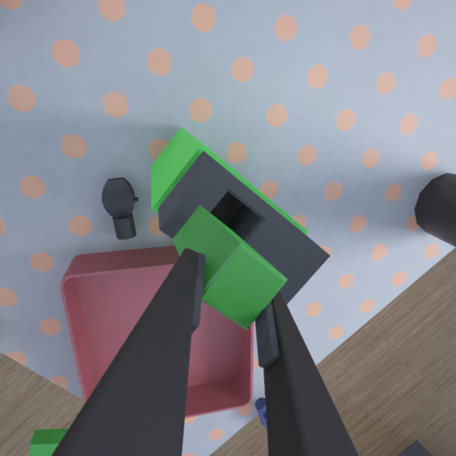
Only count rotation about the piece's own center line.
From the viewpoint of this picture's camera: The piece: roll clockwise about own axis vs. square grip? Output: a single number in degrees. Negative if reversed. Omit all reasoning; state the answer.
12

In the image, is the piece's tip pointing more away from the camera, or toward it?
Away
